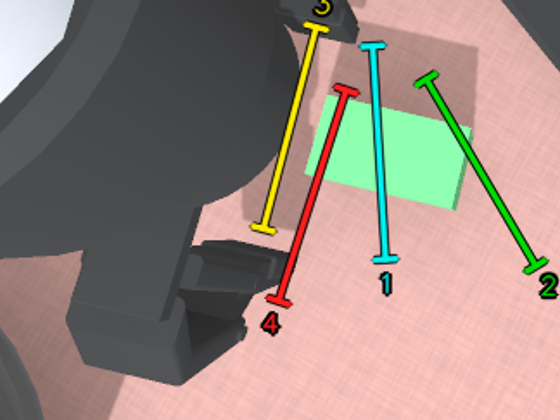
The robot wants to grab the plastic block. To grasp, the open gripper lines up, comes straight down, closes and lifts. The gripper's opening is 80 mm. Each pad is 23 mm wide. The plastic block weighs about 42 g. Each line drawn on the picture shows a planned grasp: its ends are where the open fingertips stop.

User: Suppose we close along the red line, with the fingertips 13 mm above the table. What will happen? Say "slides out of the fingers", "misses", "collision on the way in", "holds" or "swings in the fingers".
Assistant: holds
